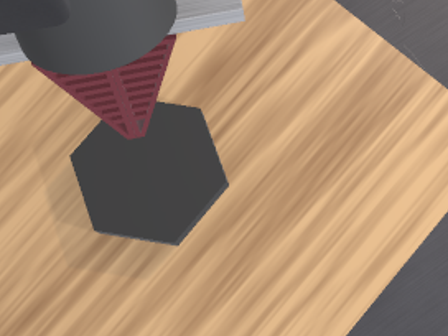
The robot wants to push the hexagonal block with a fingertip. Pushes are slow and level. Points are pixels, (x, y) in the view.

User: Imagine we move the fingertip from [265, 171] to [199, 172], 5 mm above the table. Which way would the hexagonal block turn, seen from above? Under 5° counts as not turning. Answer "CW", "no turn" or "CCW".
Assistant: no turn
